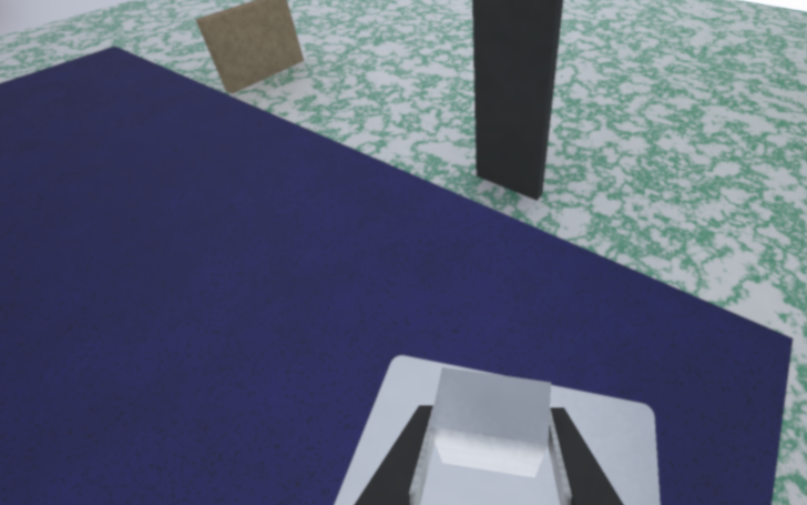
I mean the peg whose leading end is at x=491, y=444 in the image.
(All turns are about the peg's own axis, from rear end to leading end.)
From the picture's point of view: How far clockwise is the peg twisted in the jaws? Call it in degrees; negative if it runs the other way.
7.1

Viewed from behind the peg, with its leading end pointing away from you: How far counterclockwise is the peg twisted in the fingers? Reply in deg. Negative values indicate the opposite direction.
-7.1
